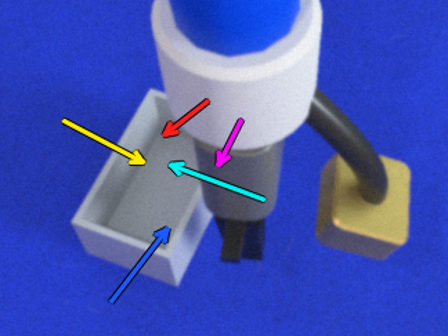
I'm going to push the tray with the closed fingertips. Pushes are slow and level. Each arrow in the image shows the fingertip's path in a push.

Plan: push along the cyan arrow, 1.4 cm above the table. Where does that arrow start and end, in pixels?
From [263, 199] to [170, 165]

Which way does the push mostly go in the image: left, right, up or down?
left

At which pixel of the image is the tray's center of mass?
[164, 188]

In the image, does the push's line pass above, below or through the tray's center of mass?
Above it

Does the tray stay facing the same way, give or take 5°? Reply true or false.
false
